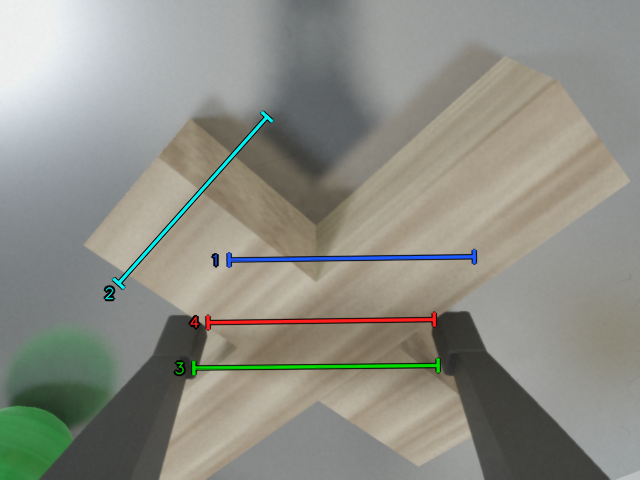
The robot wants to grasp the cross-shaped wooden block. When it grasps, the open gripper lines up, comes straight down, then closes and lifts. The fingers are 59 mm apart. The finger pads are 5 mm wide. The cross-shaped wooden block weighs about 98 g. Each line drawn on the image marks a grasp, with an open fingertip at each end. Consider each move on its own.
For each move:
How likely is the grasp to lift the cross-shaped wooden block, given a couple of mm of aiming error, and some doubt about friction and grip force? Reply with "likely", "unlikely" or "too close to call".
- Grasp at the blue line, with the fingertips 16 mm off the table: unlikely
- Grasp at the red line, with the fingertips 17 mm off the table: likely
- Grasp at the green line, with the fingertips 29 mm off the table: unlikely
